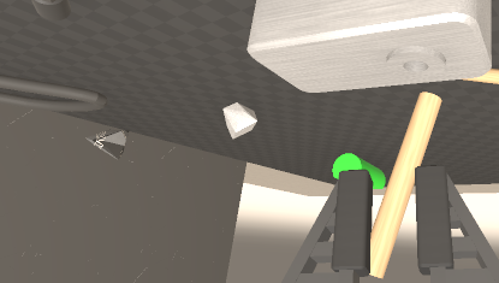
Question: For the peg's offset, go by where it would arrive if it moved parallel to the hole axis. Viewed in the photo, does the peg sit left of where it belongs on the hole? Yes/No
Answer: No
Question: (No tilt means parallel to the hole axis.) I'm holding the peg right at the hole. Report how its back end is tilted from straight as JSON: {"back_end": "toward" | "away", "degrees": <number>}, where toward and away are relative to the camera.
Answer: {"back_end": "toward", "degrees": 1.7}
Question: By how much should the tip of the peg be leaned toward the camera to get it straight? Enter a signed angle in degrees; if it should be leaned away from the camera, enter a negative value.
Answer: 1.7°
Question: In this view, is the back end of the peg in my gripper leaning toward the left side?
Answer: Yes
